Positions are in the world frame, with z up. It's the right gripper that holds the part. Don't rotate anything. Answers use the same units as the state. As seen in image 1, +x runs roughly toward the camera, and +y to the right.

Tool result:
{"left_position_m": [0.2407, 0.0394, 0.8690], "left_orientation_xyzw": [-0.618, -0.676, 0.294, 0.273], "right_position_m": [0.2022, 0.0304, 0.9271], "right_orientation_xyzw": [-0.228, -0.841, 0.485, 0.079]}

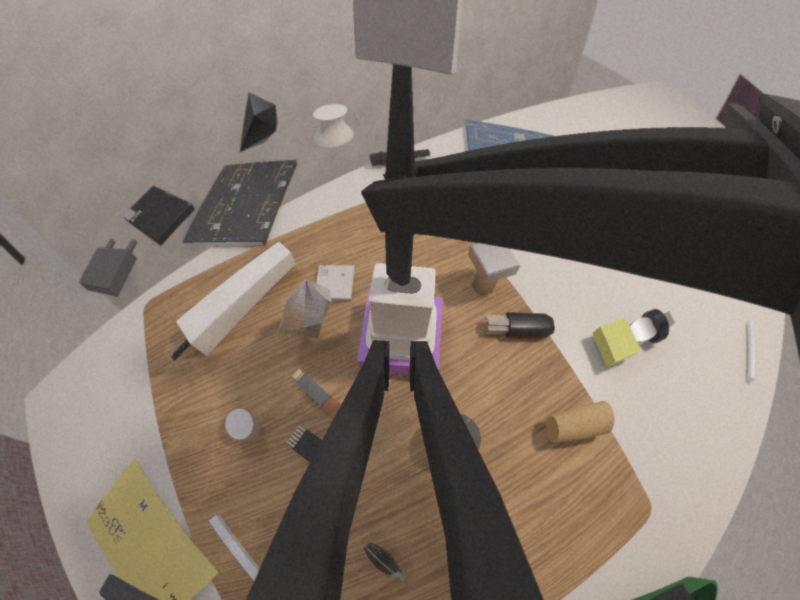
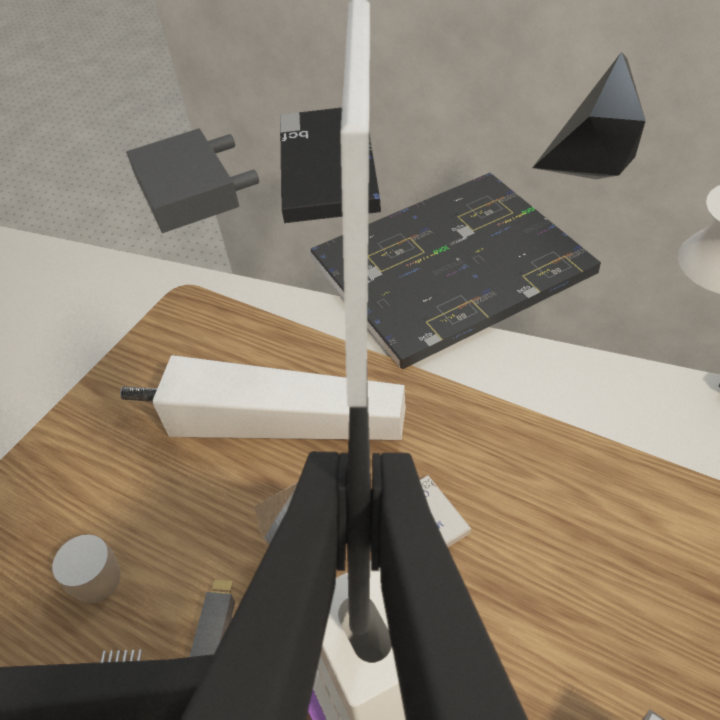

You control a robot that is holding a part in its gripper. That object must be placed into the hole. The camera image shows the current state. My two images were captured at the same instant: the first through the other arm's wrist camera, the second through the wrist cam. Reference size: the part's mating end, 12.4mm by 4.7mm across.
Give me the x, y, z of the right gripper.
[0.2022, 0.0304, 0.9271]
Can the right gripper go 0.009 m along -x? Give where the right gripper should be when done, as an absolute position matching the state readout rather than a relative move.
[0.1932, 0.0304, 0.9271]
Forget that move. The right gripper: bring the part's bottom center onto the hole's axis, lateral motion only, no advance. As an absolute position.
[0.2021, 0.0327, 0.9271]
